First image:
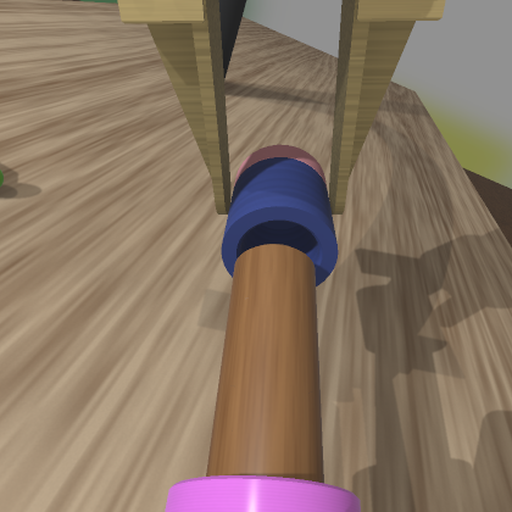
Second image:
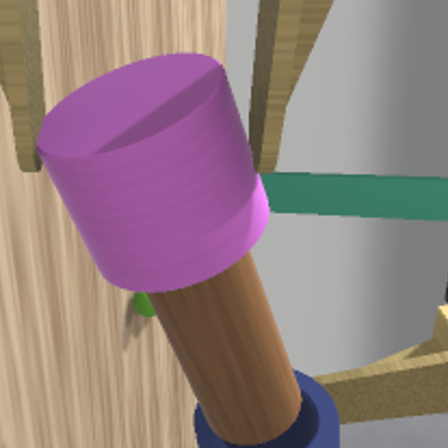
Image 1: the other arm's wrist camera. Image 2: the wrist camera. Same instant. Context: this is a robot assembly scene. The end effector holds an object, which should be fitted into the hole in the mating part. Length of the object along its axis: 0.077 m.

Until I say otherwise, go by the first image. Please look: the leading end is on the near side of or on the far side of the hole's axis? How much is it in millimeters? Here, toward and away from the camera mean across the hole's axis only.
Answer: Far side, 1.7 mm
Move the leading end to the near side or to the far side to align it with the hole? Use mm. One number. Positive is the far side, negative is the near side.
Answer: -1.7
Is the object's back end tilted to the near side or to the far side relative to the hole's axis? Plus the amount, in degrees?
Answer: Far side, 11°
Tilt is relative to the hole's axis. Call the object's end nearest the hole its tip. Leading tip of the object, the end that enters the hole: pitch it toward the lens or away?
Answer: Away
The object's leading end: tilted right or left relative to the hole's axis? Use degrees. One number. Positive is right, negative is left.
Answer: 1
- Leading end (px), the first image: (274, 264)
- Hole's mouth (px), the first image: (279, 255)
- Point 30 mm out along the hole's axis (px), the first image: (278, 351)
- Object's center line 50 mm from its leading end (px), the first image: (264, 493)
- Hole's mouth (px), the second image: (264, 417)
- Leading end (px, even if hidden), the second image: (255, 409)
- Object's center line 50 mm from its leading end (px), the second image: (180, 231)
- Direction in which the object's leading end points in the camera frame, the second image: [0.36, 0.79, 0.50]
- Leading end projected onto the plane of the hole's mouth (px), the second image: (255, 414)
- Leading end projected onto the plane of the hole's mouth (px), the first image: (275, 260)
